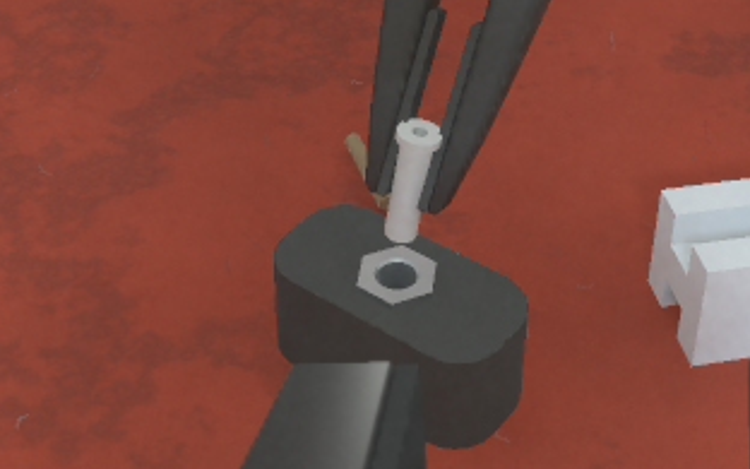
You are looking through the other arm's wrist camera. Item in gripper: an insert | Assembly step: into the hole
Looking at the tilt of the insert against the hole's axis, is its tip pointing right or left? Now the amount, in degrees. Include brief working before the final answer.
Tip at [400, 232]
20 mm back along its center line: [414, 158]
If it were straight, that would be at [401, 159]
The difference has a component of 12.9 px right
At about 4.74 px/mm, that's 12.9 / 4.74 = 2.7 mm
Its rear end leans asin(2.7 / 20) = 8° that way, so its tip points left
=> 8° left
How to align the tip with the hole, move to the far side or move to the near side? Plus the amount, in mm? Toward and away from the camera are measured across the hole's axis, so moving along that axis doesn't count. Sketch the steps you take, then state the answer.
Tip at [400, 232], hole at [396, 273]
Gap along the axis ≈ 12.7 mm
Pushed straight in, it lands at [399, 275]
Its miss has a component of 2.0 px to the near side
Scale that way ≈ 3.1 px/mm
Offset = 2.0 / 3.1 = 0.6 mm
=> 0.6 mm to the far side
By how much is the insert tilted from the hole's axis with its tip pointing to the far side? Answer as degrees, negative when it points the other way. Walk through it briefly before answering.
If it were straight, the insert would be seen about 49° from end-on
It's seen about 52° from end-on
Its rear end leans 52 - 49 = 3° to the far side, so its tip points to the near side
=> -3
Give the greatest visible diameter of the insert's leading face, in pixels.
33
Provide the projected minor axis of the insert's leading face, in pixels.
20
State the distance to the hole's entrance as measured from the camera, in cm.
32.2 cm
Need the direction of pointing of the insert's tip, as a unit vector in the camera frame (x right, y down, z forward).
[-0.17, 0.86, 0.47]
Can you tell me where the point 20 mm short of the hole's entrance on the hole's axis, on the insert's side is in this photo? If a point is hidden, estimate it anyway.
[398, 204]
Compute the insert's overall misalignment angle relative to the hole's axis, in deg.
8
